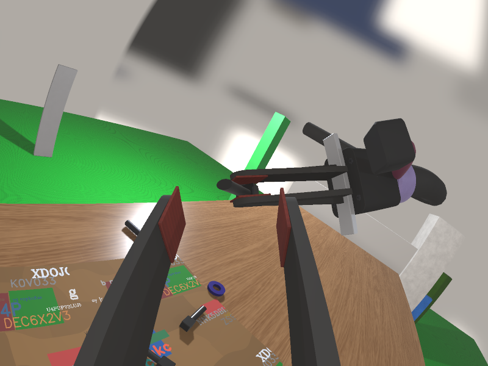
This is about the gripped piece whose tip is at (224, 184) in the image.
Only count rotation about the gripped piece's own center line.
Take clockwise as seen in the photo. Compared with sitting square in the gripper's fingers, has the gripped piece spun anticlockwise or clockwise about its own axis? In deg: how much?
4 deg clockwise
